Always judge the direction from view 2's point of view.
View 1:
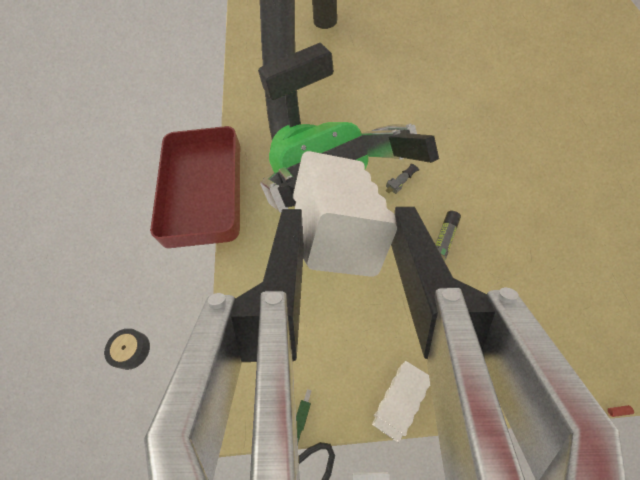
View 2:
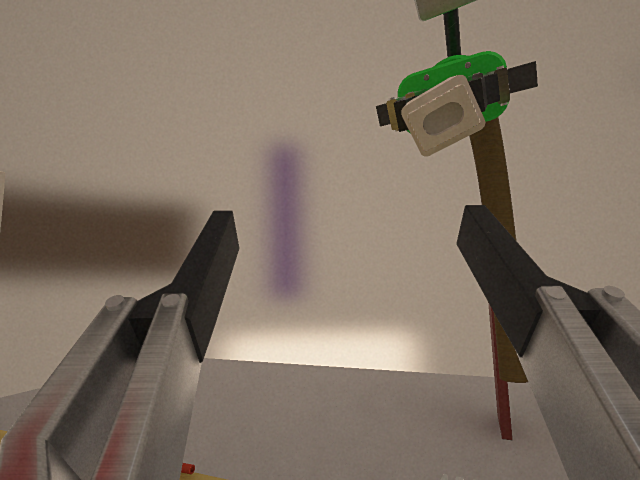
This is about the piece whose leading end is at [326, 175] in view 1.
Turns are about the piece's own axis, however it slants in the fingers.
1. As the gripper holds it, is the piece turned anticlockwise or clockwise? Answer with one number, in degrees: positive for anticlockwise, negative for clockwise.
15
